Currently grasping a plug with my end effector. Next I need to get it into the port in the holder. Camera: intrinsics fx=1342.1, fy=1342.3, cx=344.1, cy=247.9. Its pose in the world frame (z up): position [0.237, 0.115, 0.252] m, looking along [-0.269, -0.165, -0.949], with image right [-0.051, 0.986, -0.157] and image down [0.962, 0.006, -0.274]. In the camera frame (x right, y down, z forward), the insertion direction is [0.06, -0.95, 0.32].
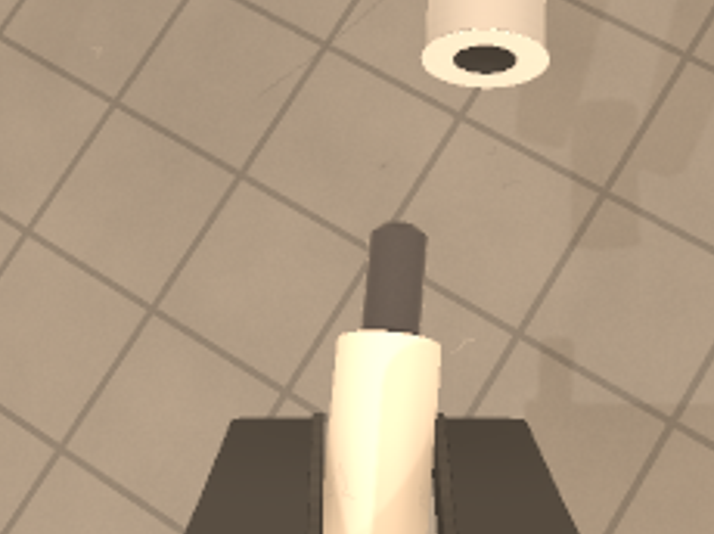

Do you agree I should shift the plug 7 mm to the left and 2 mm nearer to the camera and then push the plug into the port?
Not yet. That move goes the wrong way. Swing the plug's rear end 2 degrees to the right, pivoting on its leading end. Shift the plug 7 mm to the right and 2 mm nearer to the camera. Then slide it straight in.

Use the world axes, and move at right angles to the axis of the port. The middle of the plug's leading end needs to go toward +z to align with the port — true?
yes

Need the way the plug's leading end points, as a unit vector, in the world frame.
[-1.00, 0.04, -0.03]

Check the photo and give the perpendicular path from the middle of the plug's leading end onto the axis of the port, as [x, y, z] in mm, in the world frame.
[-0.1, 7.6, 1.7]

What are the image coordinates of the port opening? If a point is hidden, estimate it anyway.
x=484, y=59

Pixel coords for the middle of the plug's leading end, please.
x=399, y=228

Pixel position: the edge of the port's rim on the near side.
x=486, y=44

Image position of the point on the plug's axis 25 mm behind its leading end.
x=375, y=499

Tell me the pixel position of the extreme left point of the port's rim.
x=452, y=58

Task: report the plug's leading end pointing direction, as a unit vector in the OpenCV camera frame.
[0.10, -0.95, 0.29]

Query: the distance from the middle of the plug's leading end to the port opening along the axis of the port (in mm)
16 mm

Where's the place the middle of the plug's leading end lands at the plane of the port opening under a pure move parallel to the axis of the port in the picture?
x=407, y=69
